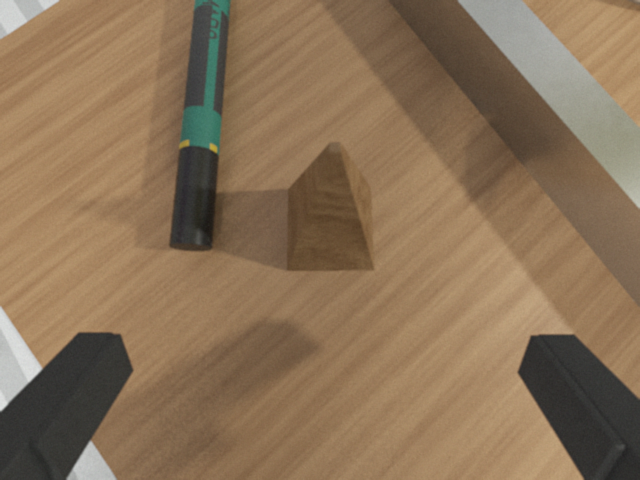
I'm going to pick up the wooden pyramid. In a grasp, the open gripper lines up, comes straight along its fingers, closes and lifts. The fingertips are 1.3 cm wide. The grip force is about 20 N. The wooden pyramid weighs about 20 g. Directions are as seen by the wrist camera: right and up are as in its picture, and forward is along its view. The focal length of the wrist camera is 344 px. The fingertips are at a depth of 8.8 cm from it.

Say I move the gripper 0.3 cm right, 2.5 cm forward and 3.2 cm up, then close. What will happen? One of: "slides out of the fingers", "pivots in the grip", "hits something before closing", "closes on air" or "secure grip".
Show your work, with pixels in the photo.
Open fingertips: (181, 230) and (487, 230)
Their height above the table: 3.1 cm
Way in: clear.
The fingers overlap it by 0.7 cm from their tips.
Width at the pads: 2.1 cm
Once gripped, the pads press on it about 20° from head-on.
Weight: about 20 g
Center of mass: (330, 215)
The pads can hold that.
Answer: secure grip

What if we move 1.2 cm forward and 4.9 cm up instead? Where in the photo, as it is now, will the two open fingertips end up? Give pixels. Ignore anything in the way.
(151, 173) and (497, 172)

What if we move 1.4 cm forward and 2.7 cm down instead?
(154, 426) and (494, 428)
